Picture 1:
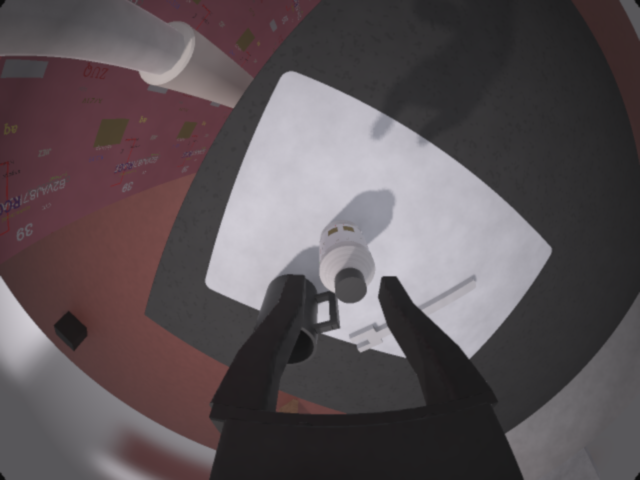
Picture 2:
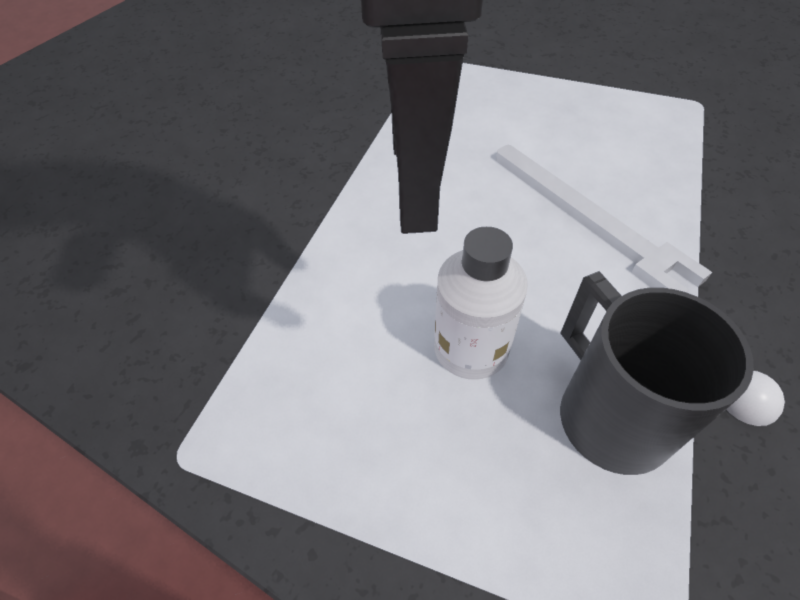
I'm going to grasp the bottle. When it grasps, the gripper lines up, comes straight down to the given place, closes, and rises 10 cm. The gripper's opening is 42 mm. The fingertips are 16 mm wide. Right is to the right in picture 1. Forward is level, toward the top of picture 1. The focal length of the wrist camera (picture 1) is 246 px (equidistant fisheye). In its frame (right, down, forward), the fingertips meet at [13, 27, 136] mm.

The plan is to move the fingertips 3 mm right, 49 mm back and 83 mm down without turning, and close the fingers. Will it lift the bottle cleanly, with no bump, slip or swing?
No.
